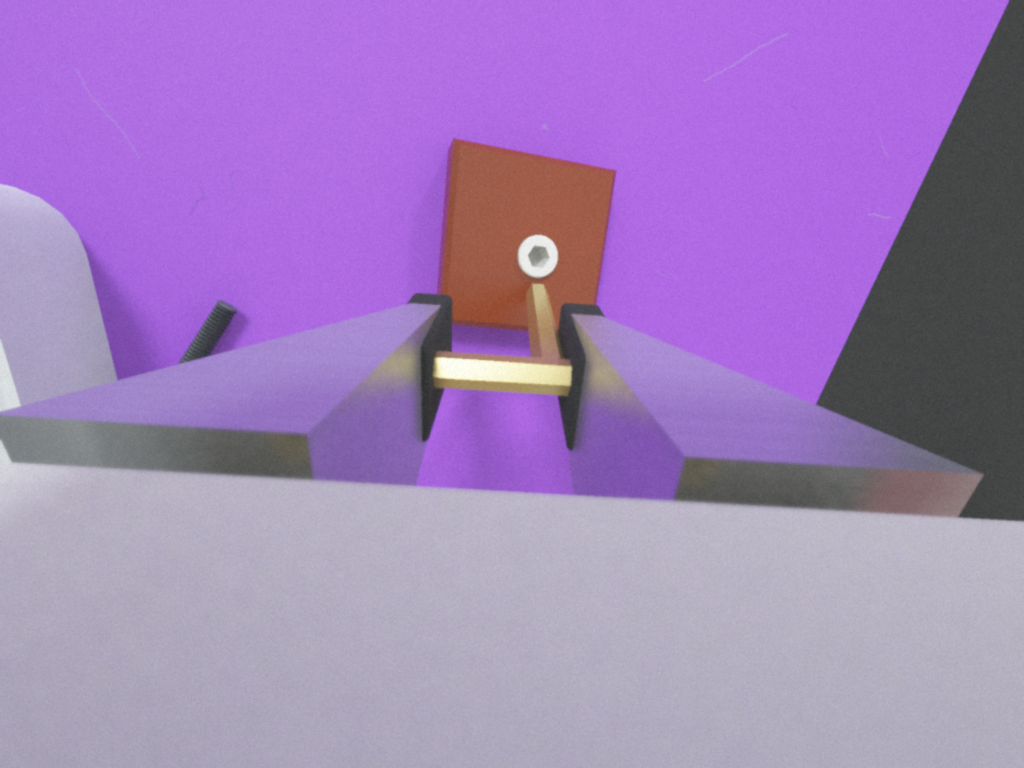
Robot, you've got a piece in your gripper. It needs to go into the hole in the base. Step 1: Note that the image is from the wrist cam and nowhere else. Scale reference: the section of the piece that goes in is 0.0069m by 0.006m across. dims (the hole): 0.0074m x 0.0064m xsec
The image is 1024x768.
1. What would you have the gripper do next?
Swing the piece's tail end 12 degrees up in the image and 14 degrees away from the camera, pivoting on its tip. Twist it 4 degrees clockwise, as seen from its tail end. Move the piece 11.1 mm up in the image and 0.6 mm away from the camera. Then guide it straight in.
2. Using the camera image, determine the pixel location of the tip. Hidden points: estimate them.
(536, 293)
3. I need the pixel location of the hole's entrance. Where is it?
(538, 256)
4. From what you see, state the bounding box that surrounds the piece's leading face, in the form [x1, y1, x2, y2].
[527, 284, 546, 301]
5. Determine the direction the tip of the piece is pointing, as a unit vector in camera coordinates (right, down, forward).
[0.01, -0.43, 0.90]
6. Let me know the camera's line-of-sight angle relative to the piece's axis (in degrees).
15 degrees
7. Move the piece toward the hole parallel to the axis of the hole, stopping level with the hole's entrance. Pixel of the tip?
(534, 293)
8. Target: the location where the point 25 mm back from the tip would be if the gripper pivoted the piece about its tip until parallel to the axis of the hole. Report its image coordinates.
(565, 298)
